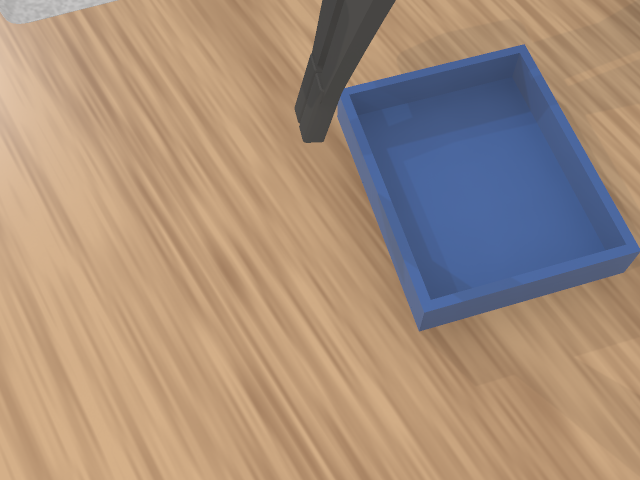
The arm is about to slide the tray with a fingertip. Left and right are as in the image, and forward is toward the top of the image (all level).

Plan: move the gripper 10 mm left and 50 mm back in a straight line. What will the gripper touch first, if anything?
Nothing
